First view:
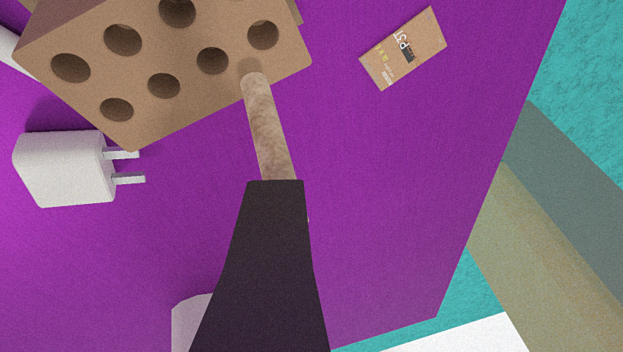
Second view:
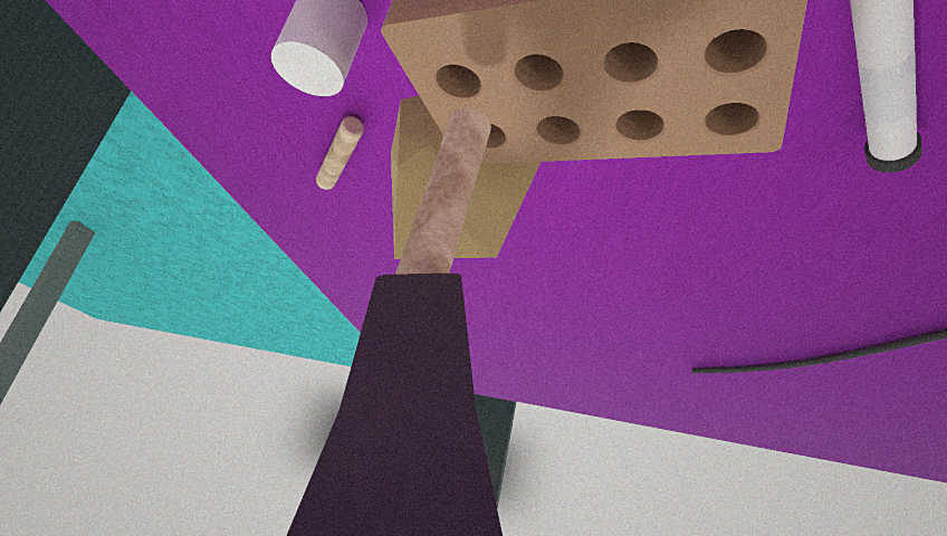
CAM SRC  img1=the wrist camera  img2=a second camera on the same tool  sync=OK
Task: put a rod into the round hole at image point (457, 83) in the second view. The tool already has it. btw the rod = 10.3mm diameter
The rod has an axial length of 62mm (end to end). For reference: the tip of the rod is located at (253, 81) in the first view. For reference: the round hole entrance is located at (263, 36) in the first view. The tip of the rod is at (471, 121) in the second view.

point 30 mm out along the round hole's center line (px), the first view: (278, 80)
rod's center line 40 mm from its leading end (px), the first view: (276, 167)
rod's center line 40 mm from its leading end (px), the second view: (428, 254)
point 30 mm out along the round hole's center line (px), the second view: (431, 174)
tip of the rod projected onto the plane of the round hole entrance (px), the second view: (485, 67)
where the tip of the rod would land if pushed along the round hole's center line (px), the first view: (247, 56)
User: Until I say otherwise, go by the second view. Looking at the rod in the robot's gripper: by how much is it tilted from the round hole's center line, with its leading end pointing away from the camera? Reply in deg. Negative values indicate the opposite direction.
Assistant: 8
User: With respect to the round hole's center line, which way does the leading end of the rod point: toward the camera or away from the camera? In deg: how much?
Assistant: away, 8°
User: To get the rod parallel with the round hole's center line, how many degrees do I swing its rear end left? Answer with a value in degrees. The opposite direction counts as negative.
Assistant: -2
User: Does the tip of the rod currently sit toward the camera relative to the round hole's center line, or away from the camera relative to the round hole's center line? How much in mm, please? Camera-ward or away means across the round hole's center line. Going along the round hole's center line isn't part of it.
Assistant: toward, 8.8 mm
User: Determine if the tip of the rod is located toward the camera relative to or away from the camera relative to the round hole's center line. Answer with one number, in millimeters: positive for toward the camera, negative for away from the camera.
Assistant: 8.8
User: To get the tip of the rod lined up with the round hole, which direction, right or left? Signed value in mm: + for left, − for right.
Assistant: 5.9
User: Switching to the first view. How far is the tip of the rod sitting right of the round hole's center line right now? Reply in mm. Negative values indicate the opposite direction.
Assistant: -8.5
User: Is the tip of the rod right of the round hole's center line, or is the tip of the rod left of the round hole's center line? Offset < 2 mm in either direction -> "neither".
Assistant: left
